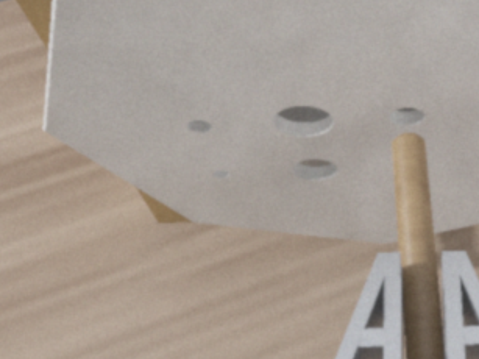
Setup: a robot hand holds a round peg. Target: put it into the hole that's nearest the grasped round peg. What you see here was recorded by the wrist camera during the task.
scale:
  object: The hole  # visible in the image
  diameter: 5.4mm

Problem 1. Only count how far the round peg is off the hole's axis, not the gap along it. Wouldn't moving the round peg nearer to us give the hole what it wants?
No
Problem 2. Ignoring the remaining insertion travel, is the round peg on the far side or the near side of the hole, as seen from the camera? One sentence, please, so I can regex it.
It is on the near side.
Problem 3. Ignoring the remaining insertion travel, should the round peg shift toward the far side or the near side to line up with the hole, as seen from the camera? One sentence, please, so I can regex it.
It should shift toward the far side.
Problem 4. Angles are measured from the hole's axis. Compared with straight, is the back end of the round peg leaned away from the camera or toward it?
Away from the camera
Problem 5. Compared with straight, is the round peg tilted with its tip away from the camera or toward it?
It's tilted with its tip toward the camera.
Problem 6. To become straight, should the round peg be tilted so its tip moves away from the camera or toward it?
It should be tilted so its tip moves away from the camera.
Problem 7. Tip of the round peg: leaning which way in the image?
Left
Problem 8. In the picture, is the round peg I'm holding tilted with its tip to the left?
Yes
